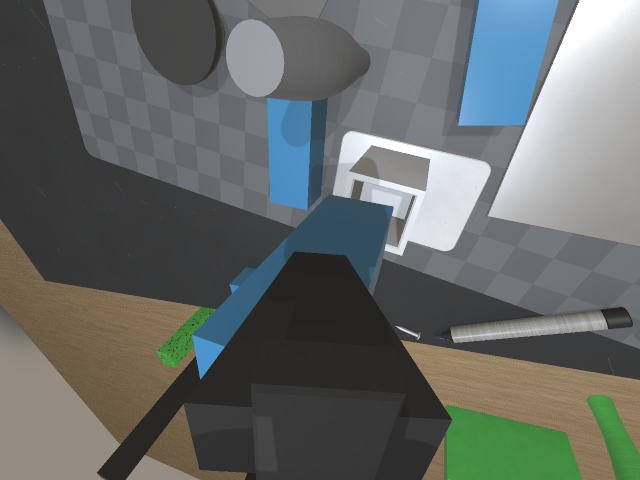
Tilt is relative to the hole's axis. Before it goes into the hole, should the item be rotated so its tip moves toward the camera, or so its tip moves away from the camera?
It should be rotated so its tip moves toward the camera.

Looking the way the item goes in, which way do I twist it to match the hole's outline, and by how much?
Clockwise, 5°

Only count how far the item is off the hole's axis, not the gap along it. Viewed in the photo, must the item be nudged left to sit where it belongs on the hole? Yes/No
No
